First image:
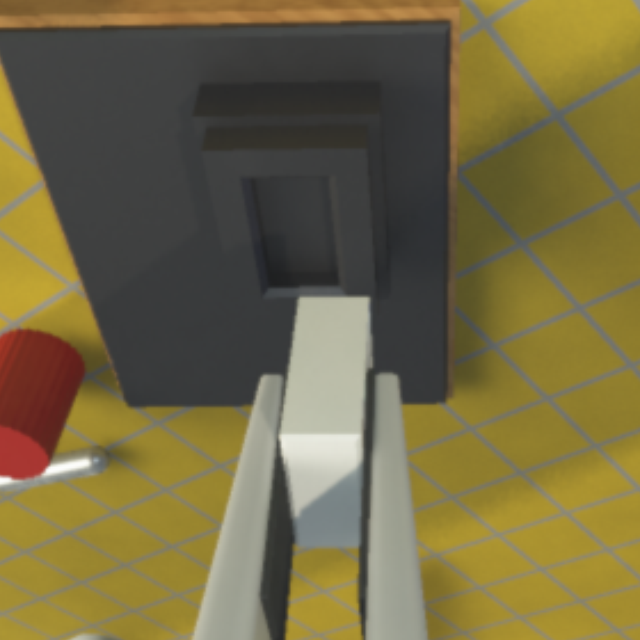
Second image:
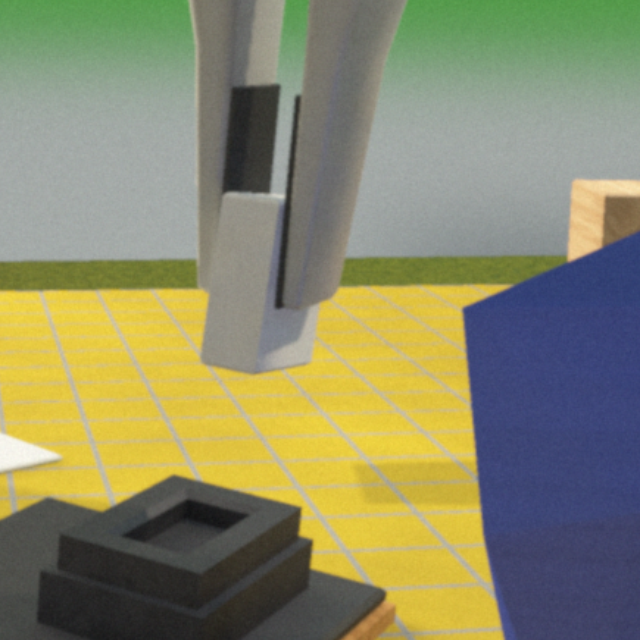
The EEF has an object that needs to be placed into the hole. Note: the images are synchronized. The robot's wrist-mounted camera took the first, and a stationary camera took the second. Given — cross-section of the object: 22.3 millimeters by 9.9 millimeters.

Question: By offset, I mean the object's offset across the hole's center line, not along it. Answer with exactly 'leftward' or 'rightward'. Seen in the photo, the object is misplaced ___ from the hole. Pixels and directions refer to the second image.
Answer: rightward
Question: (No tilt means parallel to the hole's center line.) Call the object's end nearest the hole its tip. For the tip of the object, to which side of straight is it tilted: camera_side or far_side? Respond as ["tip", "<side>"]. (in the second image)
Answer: ["tip", "camera_side"]
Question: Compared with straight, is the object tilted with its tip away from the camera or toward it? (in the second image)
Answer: It's tilted with its tip toward the camera.
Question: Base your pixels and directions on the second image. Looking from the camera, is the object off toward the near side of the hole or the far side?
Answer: Near side
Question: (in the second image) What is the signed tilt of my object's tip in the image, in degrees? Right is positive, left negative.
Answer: -3°
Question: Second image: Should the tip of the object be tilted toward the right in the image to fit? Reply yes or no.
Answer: yes
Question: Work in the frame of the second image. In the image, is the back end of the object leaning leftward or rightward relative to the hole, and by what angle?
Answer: Rightward, 3°
